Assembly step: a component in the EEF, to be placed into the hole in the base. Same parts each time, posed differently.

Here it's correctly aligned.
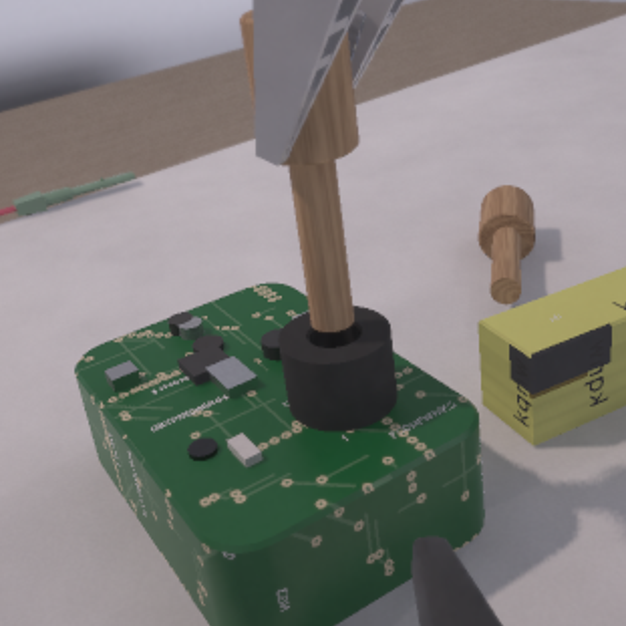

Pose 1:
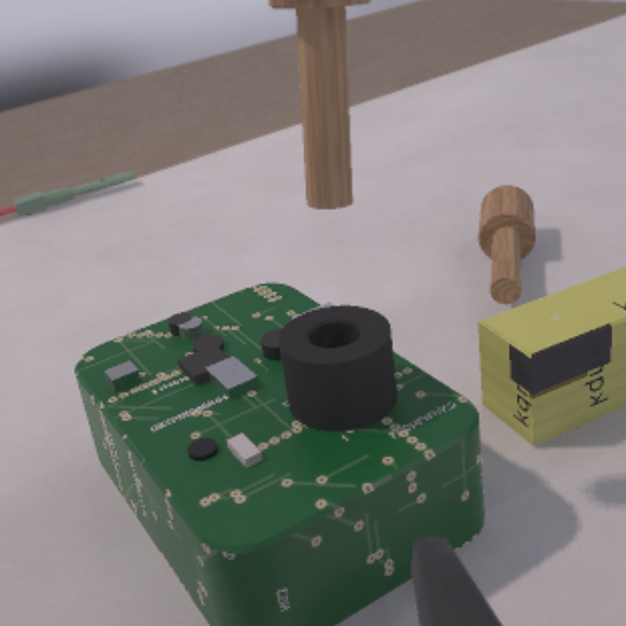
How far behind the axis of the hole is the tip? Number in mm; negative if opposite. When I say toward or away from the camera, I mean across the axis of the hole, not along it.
0.4
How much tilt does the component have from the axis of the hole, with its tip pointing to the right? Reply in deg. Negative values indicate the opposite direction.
-4
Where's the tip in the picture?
(329, 203)
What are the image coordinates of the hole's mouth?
(334, 332)
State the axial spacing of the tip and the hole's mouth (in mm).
24.5 mm

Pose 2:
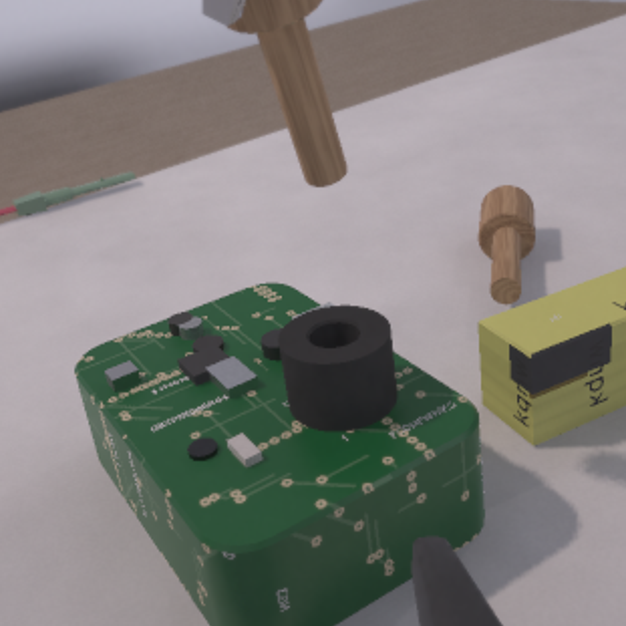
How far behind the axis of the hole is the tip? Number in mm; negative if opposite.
8.3
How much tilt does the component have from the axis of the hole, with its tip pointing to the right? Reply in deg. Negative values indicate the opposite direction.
8
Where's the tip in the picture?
(326, 172)
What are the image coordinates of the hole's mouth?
(334, 332)
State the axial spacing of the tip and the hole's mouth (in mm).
27.1 mm
